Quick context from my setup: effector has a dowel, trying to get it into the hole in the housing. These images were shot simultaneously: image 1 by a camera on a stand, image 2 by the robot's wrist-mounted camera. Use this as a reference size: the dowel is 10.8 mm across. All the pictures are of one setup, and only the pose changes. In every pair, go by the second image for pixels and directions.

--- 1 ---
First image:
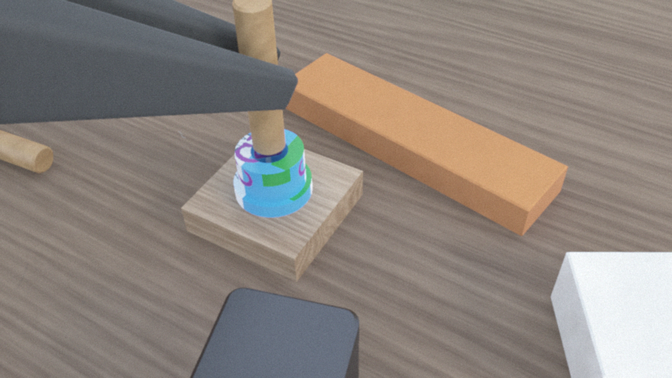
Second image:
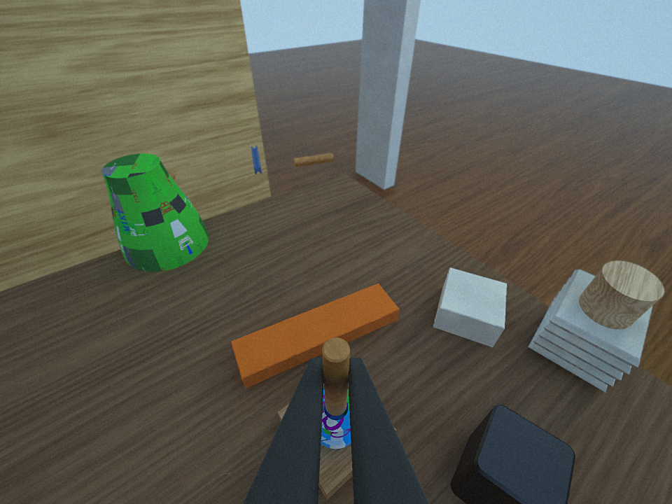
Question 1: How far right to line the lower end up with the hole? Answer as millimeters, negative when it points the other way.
0.0
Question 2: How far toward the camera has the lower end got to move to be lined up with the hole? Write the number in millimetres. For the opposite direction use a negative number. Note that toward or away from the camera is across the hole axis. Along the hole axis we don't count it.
0.2
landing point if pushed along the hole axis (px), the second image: [335, 406]
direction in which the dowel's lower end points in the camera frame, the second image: [0.00, 0.74, 0.67]
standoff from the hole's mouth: 2.0 mm

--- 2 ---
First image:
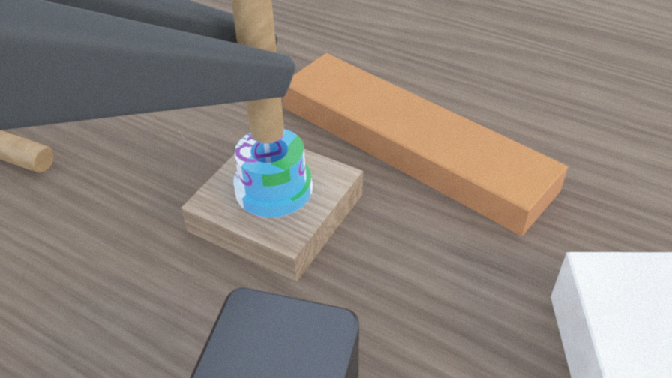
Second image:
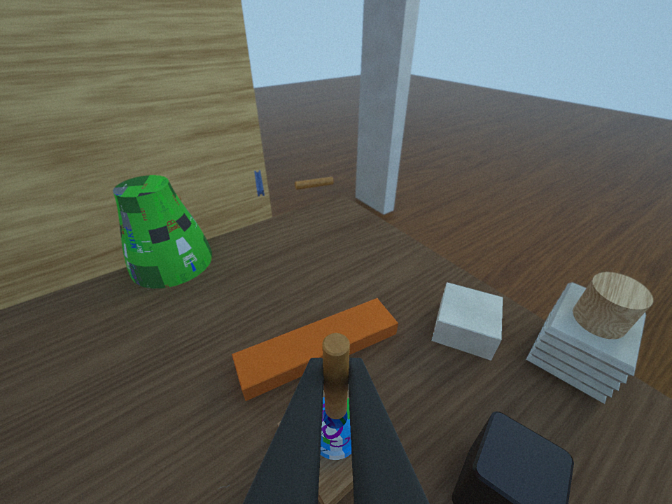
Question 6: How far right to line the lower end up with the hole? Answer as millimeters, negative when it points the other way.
-0.3
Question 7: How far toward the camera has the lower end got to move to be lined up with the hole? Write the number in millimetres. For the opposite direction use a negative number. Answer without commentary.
0.0
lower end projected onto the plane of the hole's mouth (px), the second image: [335, 415]
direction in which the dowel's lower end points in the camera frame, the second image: [0.00, 0.79, 0.61]
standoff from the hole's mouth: 7.2 mm

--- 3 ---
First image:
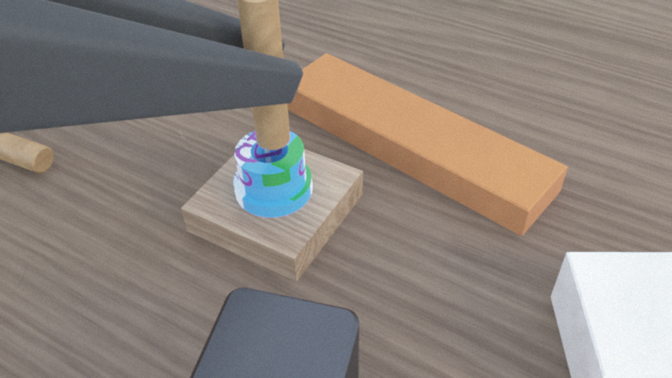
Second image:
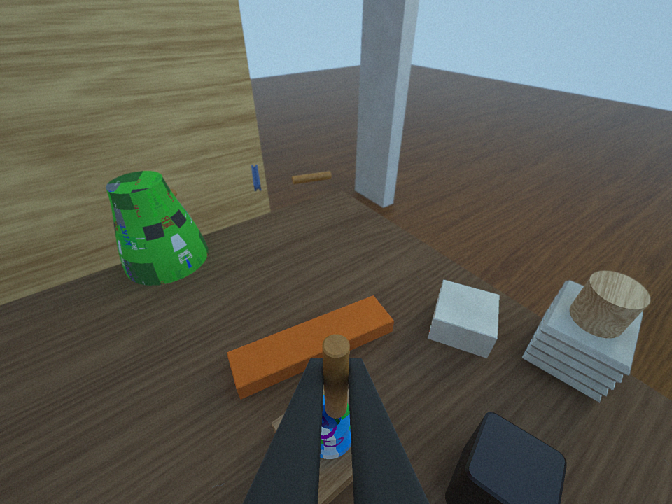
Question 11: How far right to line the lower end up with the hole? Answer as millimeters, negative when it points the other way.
-3.5
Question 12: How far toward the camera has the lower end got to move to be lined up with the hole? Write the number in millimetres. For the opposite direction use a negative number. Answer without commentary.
0.8
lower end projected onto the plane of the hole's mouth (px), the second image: [336, 414]
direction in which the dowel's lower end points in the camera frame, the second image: [0.00, 0.78, 0.63]
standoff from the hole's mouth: 6.8 mm

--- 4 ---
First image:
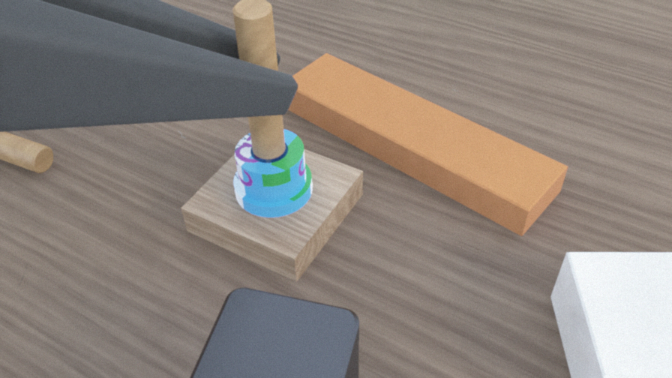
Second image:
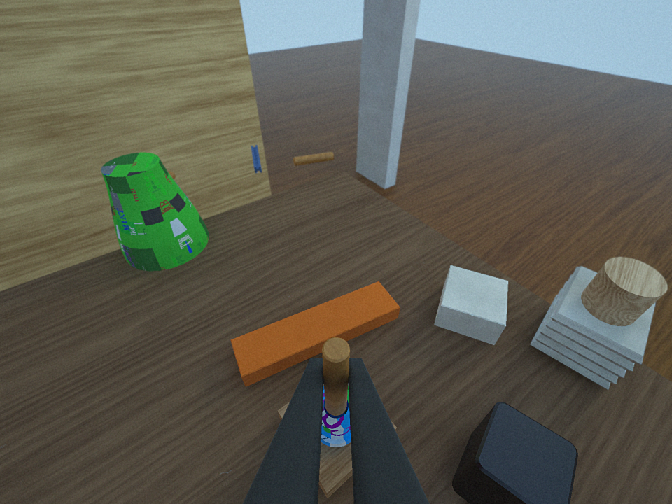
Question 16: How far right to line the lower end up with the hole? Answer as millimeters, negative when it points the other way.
0.0
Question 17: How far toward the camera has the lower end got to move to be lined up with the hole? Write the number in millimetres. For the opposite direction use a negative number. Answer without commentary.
0.0
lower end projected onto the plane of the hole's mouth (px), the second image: [335, 405]
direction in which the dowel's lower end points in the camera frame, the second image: [0.00, 0.74, 0.67]
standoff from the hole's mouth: 0.2 mm

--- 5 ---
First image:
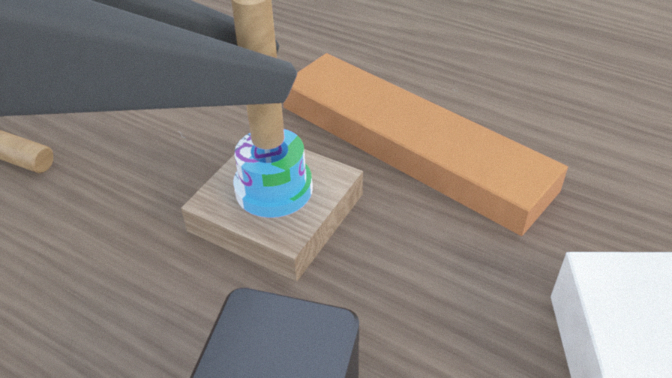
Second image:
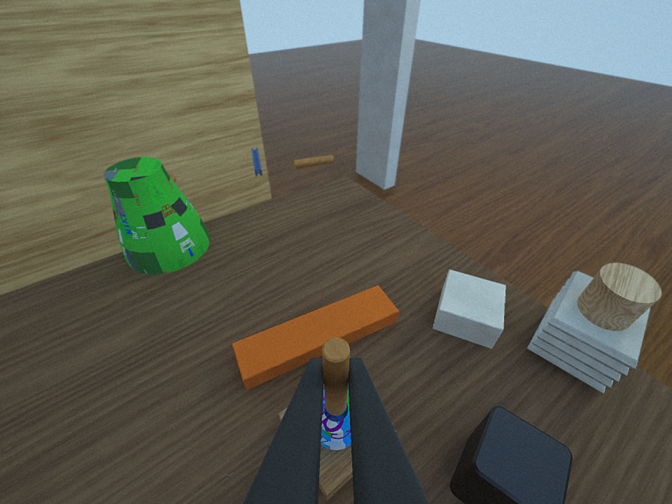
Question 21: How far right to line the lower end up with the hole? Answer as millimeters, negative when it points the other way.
0.0
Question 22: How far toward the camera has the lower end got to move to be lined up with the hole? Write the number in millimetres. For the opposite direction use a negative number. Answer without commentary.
0.0
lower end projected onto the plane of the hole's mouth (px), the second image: [335, 408]
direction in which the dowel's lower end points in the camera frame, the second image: [0.00, 0.74, 0.67]
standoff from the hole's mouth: 4.5 mm
